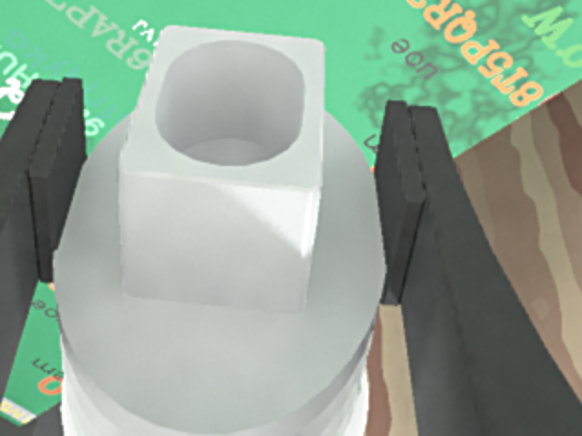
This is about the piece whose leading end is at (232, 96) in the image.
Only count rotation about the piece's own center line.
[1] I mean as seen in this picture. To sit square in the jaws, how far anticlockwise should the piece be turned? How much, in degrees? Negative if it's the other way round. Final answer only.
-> 3
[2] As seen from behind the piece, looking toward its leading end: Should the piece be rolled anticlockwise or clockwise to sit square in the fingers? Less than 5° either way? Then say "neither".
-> neither
